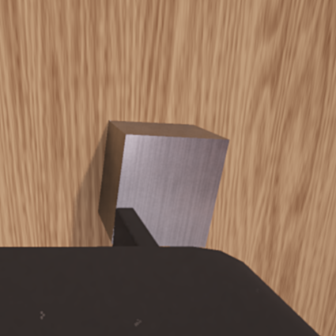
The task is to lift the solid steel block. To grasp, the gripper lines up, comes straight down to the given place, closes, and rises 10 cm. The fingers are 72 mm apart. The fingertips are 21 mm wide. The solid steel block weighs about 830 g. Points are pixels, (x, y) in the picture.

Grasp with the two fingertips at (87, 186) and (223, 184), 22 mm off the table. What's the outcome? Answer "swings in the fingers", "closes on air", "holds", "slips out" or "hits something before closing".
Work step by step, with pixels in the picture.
Way in: clear.
The fingers overlap it by 18 mm from their tips.
Width at the pads: 48 mm
Once gripped, the pads press on it head-on.
Weight: about 830 g
Center of mass: (154, 181), 2 mm horizontally from the middle of where it's gripped
The pads can hold that.
Answer: holds
